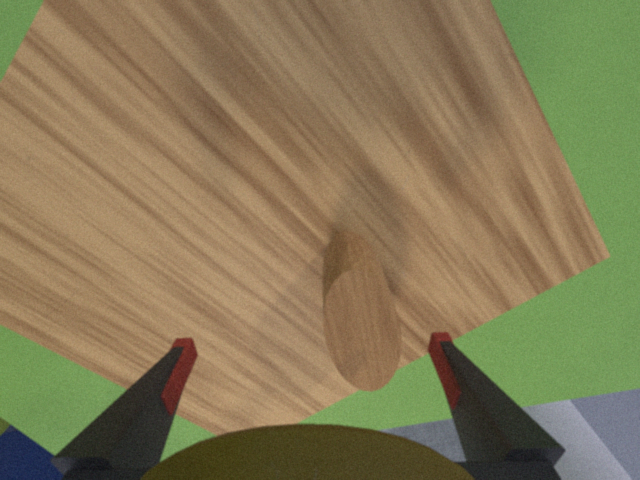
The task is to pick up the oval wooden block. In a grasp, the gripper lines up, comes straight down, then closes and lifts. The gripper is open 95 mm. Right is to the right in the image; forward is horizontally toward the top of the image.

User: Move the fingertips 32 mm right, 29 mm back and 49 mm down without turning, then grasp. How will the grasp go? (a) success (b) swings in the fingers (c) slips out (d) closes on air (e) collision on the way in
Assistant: a

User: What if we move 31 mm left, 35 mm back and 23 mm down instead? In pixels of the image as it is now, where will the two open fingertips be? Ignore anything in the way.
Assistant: (167, 357) and (344, 353)

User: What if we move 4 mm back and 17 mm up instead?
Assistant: (180, 392) and (443, 387)

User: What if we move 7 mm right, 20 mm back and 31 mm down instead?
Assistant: (238, 325) and (415, 321)
